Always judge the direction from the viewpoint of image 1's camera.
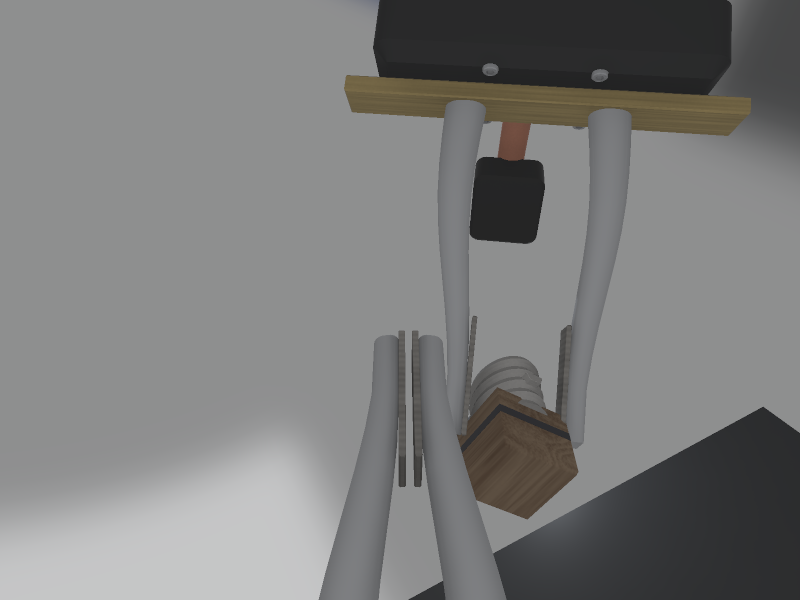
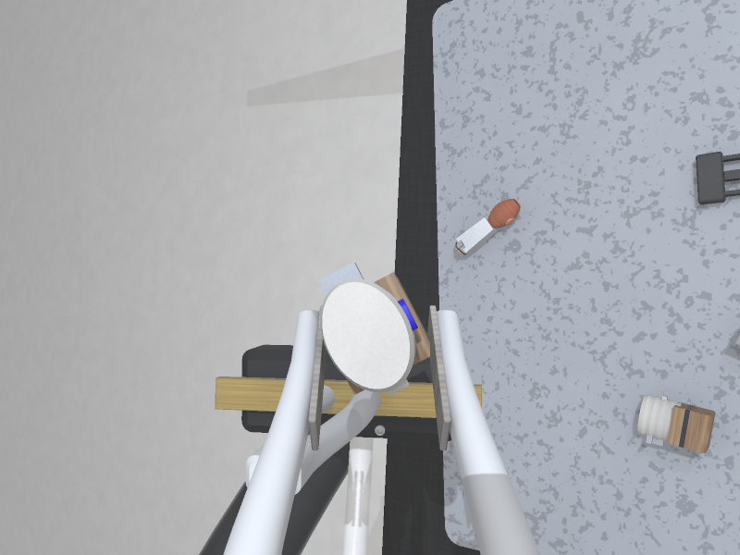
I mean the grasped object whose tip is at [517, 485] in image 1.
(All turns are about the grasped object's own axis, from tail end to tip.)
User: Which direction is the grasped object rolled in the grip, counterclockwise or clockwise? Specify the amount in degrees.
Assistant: Clockwise, 27.2°
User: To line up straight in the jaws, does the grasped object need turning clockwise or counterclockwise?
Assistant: Counterclockwise
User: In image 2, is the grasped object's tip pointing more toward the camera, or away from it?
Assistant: Away
